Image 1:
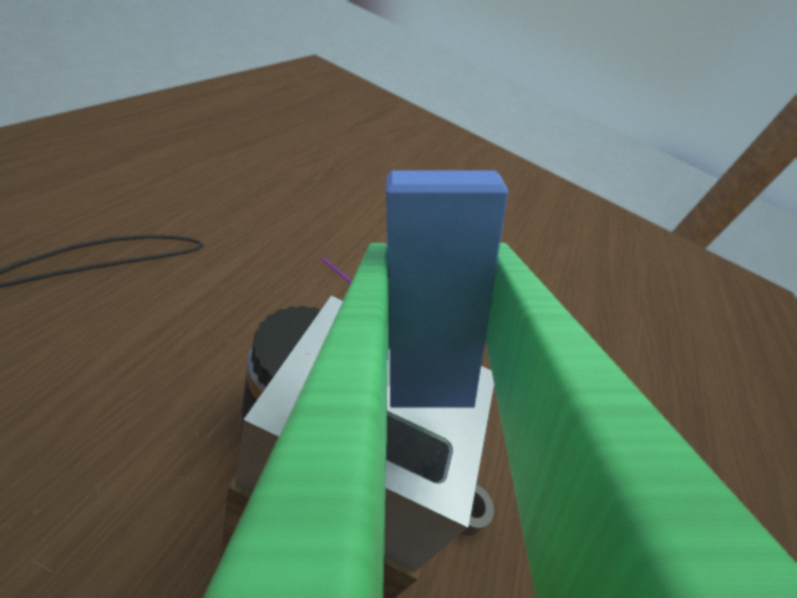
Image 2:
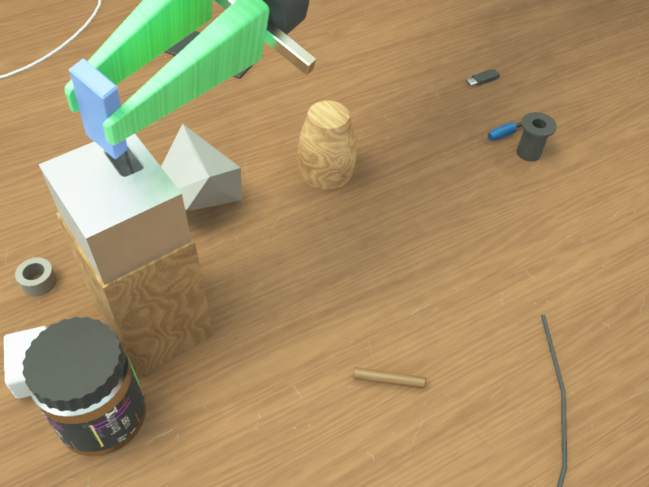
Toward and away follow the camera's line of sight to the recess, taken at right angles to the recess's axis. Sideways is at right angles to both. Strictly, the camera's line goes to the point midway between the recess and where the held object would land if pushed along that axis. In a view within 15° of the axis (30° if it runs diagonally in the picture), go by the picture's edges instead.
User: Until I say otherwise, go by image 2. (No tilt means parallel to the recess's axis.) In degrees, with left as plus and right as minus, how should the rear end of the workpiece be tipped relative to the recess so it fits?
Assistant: +2°
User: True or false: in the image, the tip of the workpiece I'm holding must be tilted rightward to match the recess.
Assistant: True
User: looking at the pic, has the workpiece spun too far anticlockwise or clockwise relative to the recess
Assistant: anticlockwise
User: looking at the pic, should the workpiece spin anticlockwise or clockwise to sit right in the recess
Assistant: clockwise
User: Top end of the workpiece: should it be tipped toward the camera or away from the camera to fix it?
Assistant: away
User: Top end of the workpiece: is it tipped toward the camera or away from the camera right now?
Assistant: toward
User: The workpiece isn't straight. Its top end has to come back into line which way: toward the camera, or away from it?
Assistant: away
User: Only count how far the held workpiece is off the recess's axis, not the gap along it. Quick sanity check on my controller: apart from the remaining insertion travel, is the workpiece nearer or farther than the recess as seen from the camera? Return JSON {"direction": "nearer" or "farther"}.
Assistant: {"direction": "nearer"}
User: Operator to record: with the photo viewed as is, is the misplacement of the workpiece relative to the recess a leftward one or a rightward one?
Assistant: Leftward
